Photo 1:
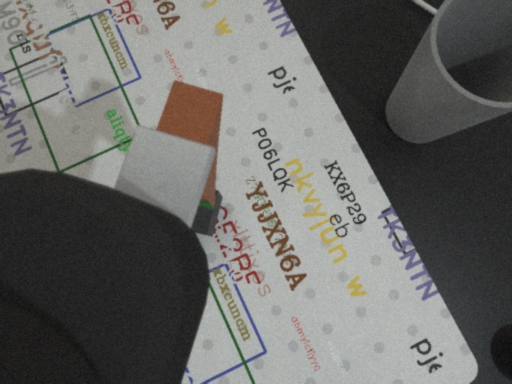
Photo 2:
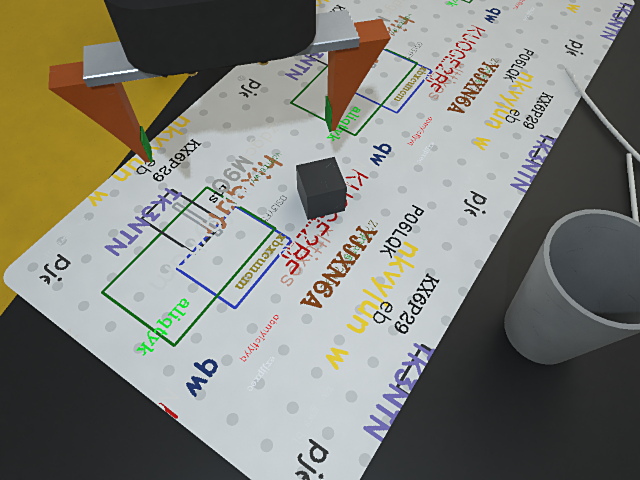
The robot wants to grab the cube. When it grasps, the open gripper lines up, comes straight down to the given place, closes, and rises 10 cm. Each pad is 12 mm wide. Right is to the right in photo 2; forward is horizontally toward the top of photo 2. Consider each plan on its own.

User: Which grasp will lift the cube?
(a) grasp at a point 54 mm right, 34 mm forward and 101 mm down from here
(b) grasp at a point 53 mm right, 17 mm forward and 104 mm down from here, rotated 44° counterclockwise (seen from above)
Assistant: (a)

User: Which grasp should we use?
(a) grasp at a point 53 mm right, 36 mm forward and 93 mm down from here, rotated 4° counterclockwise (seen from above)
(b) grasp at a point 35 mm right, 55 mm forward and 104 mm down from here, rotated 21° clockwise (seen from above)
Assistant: (a)
